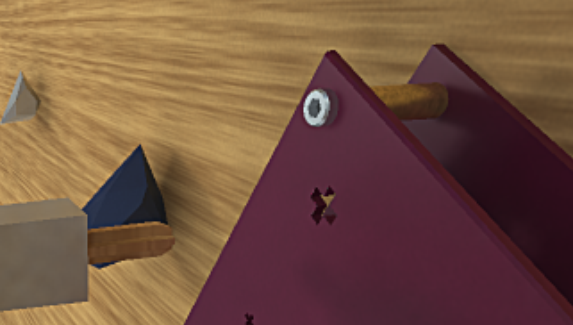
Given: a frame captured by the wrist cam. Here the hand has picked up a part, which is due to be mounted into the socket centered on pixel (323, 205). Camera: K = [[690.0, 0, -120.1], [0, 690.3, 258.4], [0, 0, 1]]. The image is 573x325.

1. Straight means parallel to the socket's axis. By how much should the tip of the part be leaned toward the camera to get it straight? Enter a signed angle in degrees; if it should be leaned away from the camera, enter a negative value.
-3.0°
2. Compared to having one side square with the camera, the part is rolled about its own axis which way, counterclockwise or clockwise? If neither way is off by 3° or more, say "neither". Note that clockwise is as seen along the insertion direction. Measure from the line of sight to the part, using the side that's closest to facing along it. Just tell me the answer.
Clockwise
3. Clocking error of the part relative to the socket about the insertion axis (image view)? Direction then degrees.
CCW 29.1 deg
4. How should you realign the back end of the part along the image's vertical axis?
Tilt it up
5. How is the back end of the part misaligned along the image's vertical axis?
Tilted down
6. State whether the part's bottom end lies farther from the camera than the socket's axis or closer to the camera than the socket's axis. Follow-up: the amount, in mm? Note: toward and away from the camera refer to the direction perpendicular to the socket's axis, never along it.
17 mm farther
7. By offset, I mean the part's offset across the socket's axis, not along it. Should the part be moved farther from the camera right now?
No
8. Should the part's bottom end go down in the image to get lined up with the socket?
No
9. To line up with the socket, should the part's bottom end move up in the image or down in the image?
Up
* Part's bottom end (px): [170, 237]
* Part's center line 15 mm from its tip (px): [80, 247]
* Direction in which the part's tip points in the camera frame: [0.99, -0.12, -0.02]
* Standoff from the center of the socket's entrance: 14 mm
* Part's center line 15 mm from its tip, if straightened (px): [82, 243]
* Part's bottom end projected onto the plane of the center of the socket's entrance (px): [253, 231]
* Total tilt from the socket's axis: 4.1°
